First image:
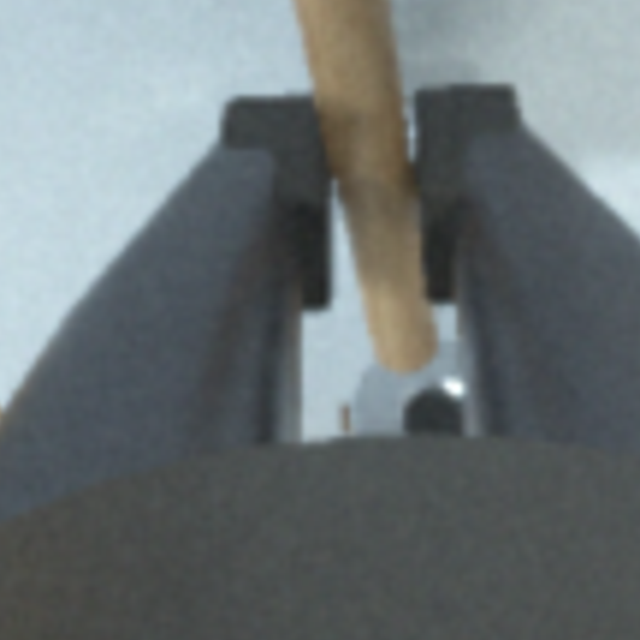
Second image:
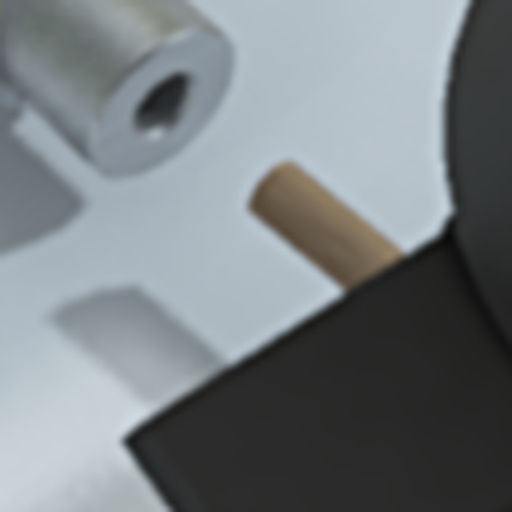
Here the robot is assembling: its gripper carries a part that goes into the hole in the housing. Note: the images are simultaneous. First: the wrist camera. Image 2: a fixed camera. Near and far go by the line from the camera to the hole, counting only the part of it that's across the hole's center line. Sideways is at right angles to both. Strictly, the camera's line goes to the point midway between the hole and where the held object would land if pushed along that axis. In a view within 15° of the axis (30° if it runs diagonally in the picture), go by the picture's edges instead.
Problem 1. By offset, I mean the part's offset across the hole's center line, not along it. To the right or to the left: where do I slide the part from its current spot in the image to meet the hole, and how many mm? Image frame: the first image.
To the right, 3 mm
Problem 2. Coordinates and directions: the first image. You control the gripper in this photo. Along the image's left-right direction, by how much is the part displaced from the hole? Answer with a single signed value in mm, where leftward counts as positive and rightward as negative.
+3 mm
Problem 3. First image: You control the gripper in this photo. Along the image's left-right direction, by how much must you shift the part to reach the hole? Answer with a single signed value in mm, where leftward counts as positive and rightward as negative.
-3 mm
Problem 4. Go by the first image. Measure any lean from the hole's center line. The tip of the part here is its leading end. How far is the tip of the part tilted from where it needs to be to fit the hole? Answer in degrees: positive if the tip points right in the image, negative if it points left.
+3°
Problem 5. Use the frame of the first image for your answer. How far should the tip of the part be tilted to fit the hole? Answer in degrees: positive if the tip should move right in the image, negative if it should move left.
-3°
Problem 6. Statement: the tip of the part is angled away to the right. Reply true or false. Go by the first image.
true
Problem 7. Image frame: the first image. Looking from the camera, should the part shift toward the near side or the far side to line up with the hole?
Near side
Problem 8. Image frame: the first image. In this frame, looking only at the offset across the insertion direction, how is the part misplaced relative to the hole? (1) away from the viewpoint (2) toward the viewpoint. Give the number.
1
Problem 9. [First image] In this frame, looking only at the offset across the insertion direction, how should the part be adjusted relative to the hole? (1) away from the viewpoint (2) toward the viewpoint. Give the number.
2
